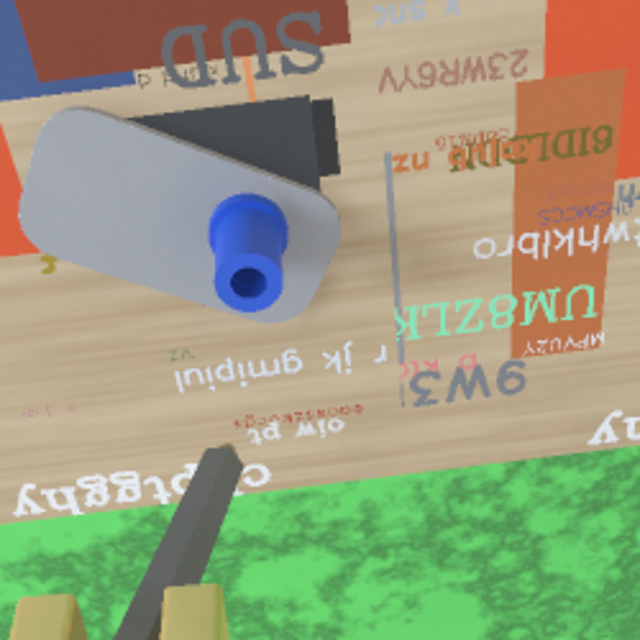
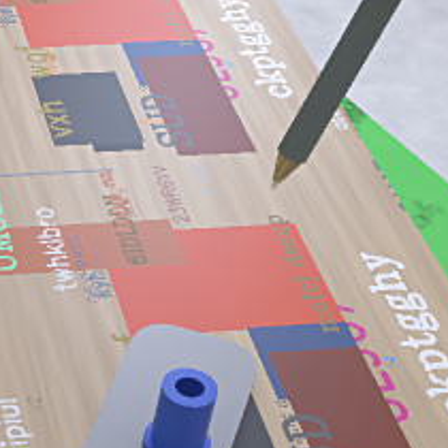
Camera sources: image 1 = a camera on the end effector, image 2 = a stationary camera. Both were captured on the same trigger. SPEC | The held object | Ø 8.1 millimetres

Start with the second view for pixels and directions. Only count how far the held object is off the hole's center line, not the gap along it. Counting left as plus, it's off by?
-8 mm

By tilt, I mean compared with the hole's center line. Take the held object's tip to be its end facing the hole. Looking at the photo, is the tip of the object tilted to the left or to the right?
To the left.

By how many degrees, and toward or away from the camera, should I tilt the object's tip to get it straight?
14 degrees, away from the camera.

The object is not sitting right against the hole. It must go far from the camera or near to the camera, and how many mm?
Near to the camera, by 6 mm.

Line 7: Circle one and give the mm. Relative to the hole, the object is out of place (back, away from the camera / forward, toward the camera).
Back, away from the camera, 6 mm
